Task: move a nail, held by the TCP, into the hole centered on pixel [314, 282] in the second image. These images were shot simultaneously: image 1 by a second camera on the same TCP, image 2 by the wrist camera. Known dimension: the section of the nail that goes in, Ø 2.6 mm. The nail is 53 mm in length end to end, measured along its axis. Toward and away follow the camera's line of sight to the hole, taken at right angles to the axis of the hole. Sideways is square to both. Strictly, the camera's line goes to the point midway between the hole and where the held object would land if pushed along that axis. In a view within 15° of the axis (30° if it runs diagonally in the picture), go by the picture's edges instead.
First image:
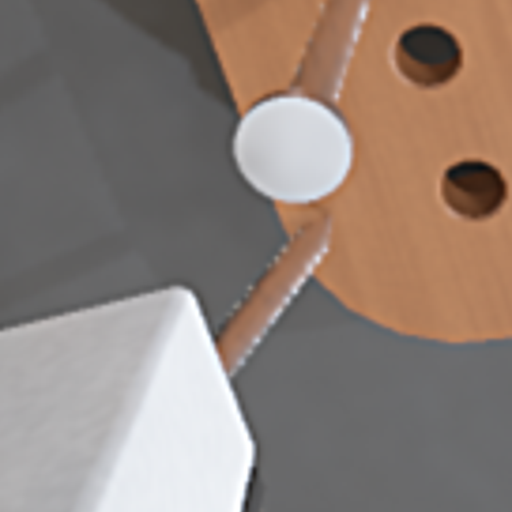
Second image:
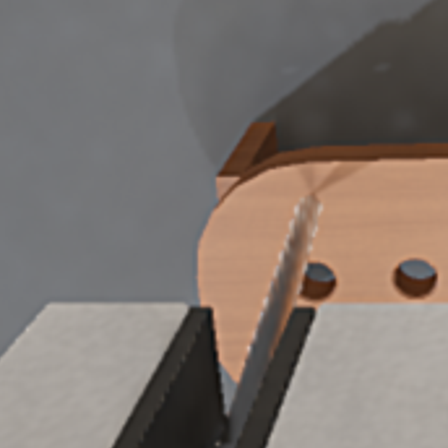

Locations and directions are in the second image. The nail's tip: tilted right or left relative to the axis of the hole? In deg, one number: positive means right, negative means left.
-3

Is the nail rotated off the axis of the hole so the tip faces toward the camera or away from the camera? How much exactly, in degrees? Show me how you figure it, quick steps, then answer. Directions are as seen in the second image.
Tip at [312, 194]
30 mm back along its center line: [275, 321]
If it were straight, that would be at [229, 377]
The difference has a component of 62.4 px toward the camera
At about 10.37 px/mm, that's 62.4 / 10.37 = 6.0 mm
Its back end leans asin(6.0 / 30) = 12° that way, so its tip points away from the camera
=> 12 deg away

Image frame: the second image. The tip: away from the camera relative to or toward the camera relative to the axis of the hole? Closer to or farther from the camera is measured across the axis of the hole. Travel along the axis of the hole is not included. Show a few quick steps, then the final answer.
The second image: tip at [312, 194], hole at [314, 282]
The first image: tip at [330, 216], hole at [472, 190]
Let g be the gap along the axis, d the offset away from the second image's camera, and s the offset to the right in the second image
s ≈ -3.9 mm
In the second image it looks -8.5 mm out along the axis: 0.58 g + 0.81 d + 0.02 s = -8.5
In the first image it looks -10.6 mm across the axis (right is positive): 1.0 d + 0.03 s = -10.6
Solving: g = 0.1 mm, d = -10.5 mm
=> toward
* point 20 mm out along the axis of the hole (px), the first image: [452, 352]
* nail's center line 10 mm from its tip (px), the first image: [281, 279]
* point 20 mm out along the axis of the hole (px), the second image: [266, 405]
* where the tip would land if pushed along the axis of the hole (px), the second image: [313, 193]
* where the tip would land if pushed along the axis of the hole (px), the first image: [330, 215]

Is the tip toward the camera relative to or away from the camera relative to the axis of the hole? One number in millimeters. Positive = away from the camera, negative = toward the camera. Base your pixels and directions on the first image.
+4.5

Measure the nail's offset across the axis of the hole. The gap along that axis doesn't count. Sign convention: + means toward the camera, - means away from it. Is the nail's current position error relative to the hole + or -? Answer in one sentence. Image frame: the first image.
The error is -.

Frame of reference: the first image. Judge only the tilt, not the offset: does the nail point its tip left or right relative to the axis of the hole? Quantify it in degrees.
12 deg right

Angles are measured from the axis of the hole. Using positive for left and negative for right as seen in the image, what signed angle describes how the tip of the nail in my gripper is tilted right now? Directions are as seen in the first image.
-12°
